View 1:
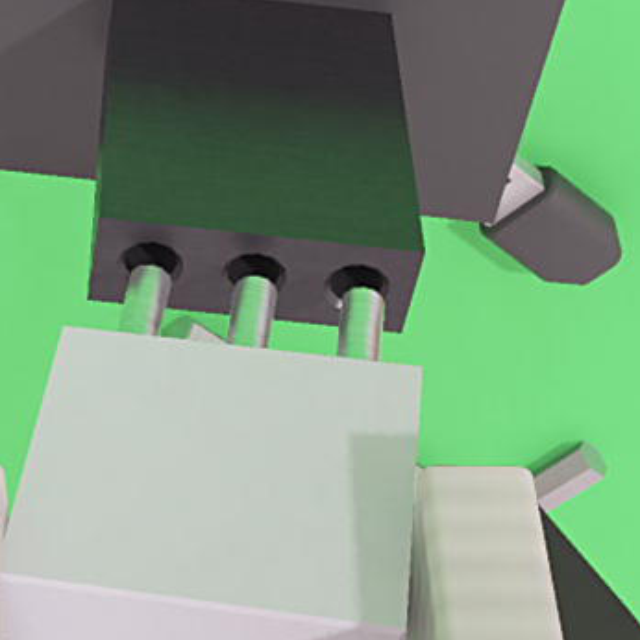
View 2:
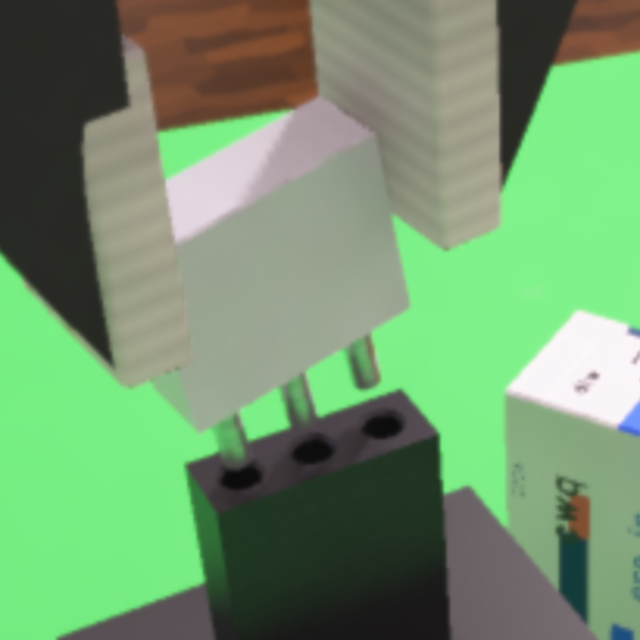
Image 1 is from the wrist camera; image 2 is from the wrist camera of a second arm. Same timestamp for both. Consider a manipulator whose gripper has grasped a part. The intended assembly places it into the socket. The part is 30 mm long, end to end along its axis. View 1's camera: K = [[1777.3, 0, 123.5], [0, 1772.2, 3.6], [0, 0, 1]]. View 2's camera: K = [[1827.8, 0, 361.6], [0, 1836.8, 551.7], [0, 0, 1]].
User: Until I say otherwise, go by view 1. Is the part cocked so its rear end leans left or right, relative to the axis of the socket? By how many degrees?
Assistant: Left, 8°
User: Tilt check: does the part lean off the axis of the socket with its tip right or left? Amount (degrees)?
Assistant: Right, 8°
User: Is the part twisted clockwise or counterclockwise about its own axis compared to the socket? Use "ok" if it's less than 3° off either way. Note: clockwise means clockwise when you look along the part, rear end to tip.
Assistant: Counterclockwise
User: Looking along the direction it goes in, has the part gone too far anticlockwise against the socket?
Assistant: Yes
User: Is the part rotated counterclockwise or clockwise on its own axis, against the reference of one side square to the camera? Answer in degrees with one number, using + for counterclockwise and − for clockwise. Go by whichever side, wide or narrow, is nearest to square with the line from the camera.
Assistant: 6
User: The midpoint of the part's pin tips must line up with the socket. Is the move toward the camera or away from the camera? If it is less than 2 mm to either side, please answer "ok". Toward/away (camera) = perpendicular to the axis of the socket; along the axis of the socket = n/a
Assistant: ok
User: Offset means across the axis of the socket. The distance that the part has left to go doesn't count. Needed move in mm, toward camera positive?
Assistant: -1 mm
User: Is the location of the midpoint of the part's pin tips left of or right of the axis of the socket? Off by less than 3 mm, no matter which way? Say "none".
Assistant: none
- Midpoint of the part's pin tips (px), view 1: (255, 291)
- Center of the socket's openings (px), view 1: (253, 276)
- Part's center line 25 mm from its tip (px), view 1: (208, 573)
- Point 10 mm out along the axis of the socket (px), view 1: (256, 375)
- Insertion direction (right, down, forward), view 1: [0.04, -0.59, 0.81]
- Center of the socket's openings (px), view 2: (312, 448)
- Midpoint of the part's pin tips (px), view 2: (302, 418)
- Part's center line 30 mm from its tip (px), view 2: (235, 178)
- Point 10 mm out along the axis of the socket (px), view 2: (303, 369)
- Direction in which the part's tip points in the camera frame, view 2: [0.18, 0.66, 0.73]
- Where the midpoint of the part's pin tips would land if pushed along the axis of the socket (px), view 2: (305, 441)
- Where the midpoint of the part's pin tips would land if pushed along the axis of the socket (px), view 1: (254, 263)
